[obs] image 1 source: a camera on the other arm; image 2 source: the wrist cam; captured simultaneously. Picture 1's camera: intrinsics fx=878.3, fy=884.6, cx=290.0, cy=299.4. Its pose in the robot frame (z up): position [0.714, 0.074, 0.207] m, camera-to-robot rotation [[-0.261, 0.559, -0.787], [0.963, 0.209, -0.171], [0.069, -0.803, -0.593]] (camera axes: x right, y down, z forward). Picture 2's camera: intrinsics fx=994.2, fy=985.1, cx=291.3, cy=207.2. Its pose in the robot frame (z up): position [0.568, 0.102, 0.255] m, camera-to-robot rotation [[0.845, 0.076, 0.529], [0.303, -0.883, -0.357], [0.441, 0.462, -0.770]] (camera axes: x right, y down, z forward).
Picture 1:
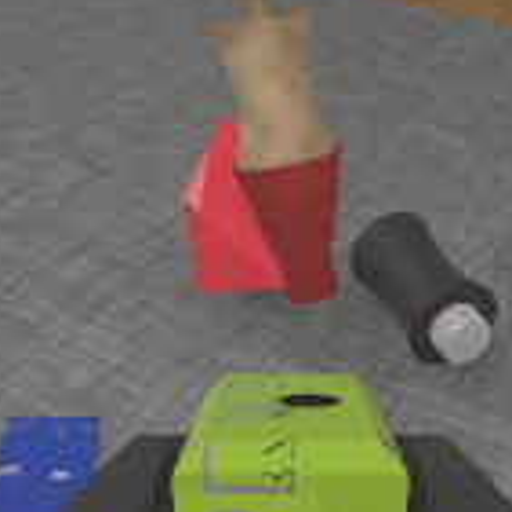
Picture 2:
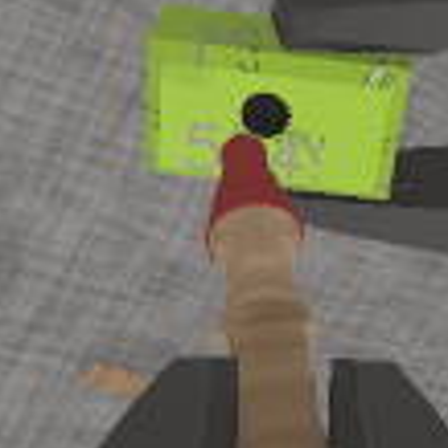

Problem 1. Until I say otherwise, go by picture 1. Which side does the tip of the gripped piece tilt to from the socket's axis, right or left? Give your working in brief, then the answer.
Tip at (313, 295)
30 mm back along its center line: (260, 28)
If it were straight, that would be at (313, 28)
The difference has a component of 51.8 px left
At about 9.16 px/mm, that's 51.8 / 9.16 = 5.7 mm
Its tail end leans asin(5.7 / 30) = 11° that way, so its tip points right
Final answer: Right
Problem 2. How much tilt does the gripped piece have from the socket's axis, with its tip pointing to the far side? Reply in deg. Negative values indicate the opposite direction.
13
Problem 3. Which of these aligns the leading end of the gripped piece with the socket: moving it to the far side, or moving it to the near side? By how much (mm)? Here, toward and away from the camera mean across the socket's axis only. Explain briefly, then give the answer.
Picture 1: tip at (313, 295), socket at (309, 400)
Picture 2: tip at (242, 150), socket at (265, 115)
Let g be the gap along the axis, d the offset away from picture 1's camera, and s the offset to the right in picture 1
s ≈ 0.4 mm
In picture 1 it looks 12.1 mm out along the axis: 0.98 g + 0.22 d = 12.1
In picture 2 it looks -2.0 mm across the axis (right is positive): -1.0 d - 0.07 s = -2.0
Solving: g = 11.9 mm, d = 2.0 mm
Final answer: Near side, 2.0 mm
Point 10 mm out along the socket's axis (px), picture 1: (309, 314)
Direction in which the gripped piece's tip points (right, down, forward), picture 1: [0.19, 0.93, 0.32]
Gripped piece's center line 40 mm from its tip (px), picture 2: (275, 398)
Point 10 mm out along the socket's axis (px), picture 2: (258, 148)
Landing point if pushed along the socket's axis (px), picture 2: (252, 110)
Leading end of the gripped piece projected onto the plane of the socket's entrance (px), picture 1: (312, 396)
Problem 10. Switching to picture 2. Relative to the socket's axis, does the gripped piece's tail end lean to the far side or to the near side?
Far side
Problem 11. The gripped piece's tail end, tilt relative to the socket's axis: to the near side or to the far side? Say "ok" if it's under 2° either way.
Far side
